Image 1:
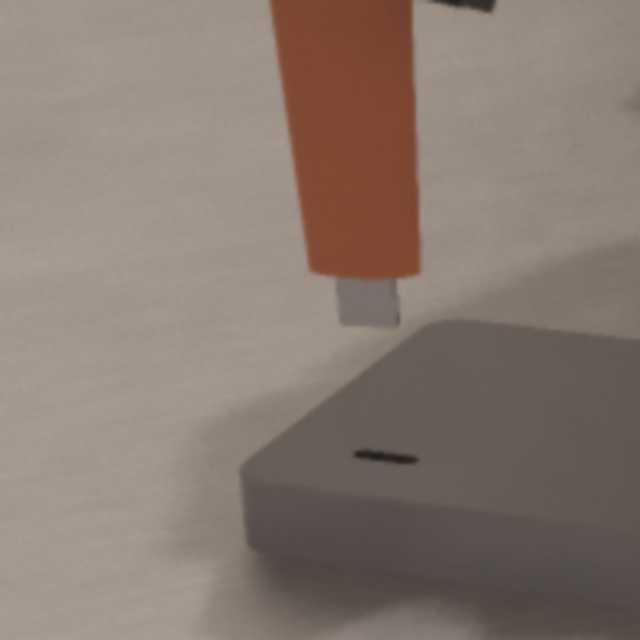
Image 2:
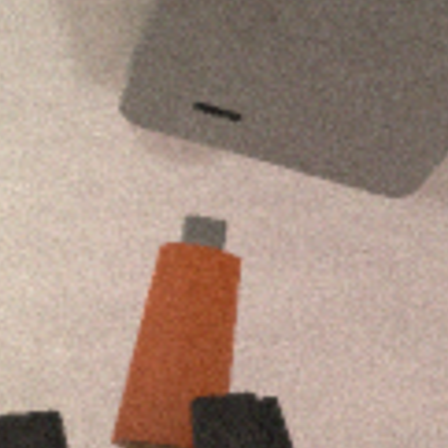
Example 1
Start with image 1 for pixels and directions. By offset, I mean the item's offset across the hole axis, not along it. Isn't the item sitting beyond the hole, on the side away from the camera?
No

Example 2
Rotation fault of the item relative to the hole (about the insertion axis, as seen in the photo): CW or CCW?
CCW
